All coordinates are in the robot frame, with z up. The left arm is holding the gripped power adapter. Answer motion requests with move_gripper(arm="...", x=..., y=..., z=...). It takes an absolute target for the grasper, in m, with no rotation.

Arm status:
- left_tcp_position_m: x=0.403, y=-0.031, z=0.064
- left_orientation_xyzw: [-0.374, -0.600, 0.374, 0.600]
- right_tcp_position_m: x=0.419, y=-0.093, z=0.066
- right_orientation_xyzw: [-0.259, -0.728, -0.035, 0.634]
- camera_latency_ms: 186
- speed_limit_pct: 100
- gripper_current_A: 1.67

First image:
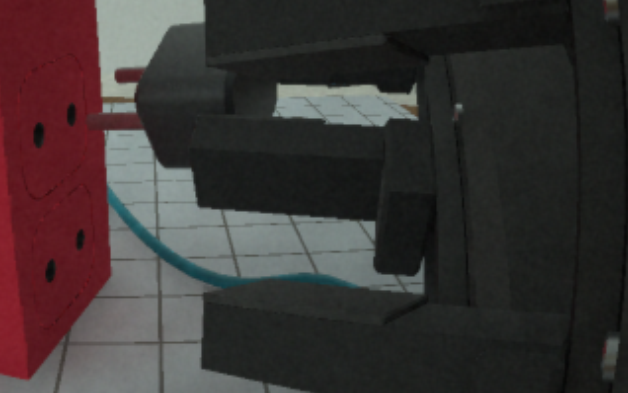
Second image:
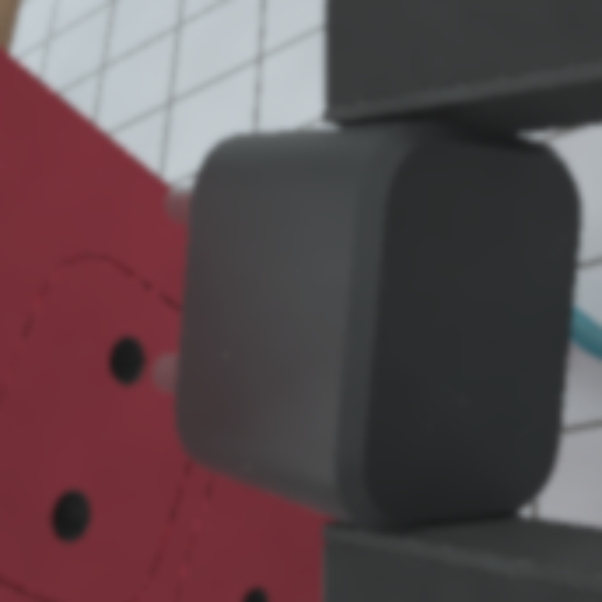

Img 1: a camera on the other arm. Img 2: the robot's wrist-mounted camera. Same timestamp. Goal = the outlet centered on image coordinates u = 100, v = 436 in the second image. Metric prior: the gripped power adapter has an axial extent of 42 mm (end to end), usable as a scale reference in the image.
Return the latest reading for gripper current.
1.67 A
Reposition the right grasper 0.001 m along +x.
move_gripper(arm="right", x=0.420, y=-0.093, z=0.066)
